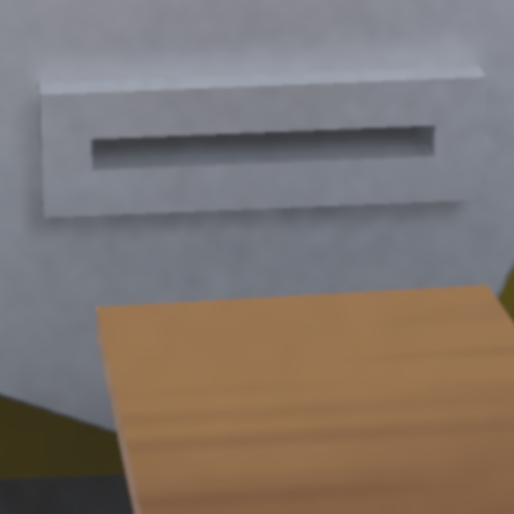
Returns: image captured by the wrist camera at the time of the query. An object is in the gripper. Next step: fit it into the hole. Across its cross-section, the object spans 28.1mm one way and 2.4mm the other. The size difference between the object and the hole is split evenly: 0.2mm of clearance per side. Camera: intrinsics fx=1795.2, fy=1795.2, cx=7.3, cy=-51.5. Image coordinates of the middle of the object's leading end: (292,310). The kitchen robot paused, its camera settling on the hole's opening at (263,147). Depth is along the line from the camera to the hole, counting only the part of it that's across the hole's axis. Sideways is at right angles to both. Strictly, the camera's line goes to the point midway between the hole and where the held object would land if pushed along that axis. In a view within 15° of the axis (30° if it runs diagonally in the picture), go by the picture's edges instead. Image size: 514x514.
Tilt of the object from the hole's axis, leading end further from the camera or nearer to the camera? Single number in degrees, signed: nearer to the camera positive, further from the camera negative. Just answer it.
0
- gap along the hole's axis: 22.1 mm
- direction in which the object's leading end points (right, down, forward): [-0.05, -0.27, 0.96]
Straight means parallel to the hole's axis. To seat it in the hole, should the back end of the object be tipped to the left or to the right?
left
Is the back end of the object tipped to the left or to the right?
right
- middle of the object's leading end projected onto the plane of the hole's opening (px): (246,184)
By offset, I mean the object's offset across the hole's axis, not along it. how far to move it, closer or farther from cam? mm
closer, 2.6 mm
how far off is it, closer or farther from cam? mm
farther, 2.6 mm
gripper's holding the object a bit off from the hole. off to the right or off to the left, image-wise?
to the left
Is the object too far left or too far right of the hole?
left
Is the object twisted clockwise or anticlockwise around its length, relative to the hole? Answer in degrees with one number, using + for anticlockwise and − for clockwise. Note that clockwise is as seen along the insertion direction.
0
